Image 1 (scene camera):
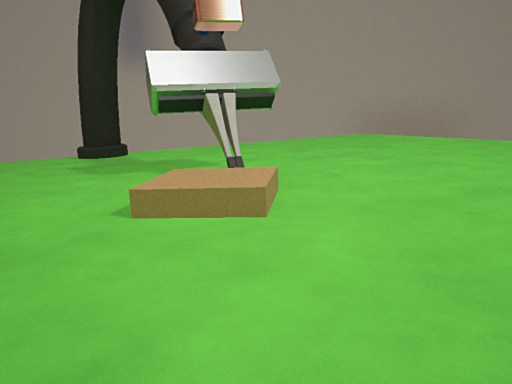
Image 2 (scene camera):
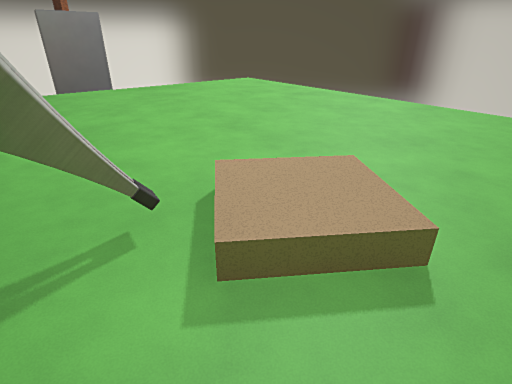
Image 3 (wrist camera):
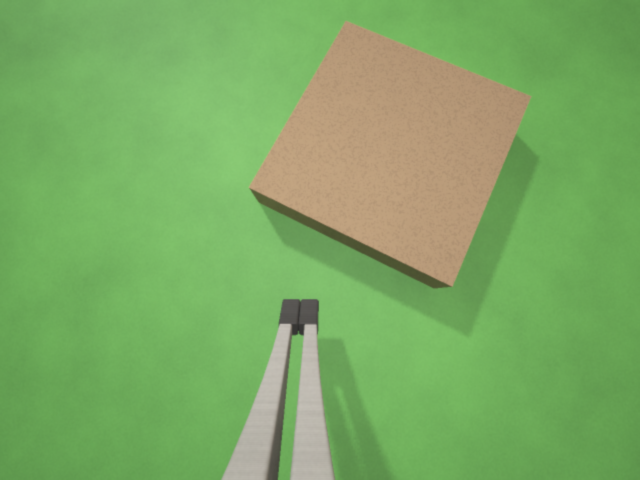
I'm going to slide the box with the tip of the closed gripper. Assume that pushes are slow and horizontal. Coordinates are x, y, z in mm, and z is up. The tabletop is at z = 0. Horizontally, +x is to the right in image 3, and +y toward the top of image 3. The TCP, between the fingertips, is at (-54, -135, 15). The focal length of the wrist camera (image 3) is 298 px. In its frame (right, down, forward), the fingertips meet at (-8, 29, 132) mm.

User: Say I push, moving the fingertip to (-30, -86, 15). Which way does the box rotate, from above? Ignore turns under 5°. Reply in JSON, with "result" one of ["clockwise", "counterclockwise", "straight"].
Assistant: {"result": "straight"}

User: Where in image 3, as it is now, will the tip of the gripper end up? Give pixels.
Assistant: (354, 198)
